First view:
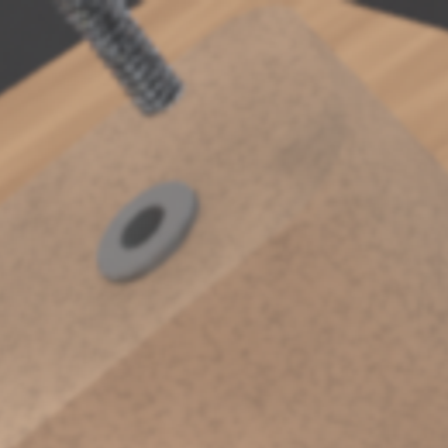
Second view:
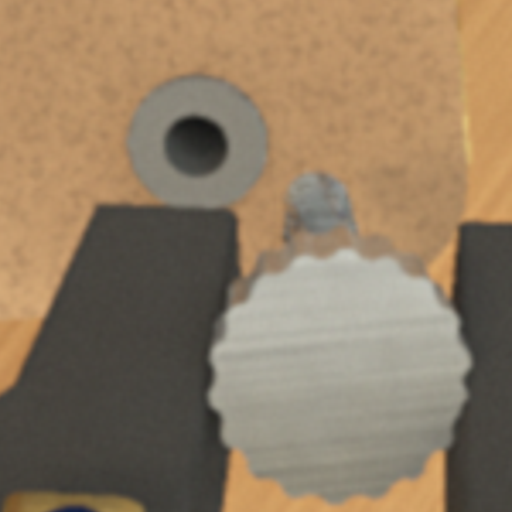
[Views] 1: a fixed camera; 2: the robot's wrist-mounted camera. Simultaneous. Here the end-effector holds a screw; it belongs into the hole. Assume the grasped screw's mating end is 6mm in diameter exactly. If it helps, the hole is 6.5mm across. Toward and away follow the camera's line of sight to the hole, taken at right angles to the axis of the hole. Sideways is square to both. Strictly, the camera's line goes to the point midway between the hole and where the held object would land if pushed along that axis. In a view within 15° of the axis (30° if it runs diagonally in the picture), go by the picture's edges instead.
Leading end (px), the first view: (164, 101)
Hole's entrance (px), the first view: (142, 227)
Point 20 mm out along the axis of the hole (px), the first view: (22, 109)
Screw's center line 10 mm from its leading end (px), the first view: (111, 31)
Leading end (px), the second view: (316, 202)
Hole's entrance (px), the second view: (196, 146)
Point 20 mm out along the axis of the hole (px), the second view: (157, 216)
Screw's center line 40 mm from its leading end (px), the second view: (336, 350)
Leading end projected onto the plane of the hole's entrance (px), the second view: (324, 164)
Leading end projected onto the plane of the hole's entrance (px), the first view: (231, 169)
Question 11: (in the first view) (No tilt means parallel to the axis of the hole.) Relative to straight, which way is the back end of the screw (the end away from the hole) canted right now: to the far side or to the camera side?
Far side
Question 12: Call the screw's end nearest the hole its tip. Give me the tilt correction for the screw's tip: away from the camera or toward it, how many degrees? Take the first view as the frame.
Away from the camera, 5°
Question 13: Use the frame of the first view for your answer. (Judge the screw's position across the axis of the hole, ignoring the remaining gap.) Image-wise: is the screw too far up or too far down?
Too far up
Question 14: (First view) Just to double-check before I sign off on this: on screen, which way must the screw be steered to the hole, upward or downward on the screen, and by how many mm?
Downward, 12 mm
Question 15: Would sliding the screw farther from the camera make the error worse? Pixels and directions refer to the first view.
No
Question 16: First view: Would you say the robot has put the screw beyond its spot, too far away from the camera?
No
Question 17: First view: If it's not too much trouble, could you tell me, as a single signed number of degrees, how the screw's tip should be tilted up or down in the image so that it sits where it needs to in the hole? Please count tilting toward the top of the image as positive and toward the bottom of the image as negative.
+7°
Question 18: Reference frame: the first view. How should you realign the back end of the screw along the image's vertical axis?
Tilt it down
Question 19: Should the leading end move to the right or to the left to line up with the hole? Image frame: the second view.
Left
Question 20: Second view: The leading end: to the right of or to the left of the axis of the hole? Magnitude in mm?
Right, 12 mm
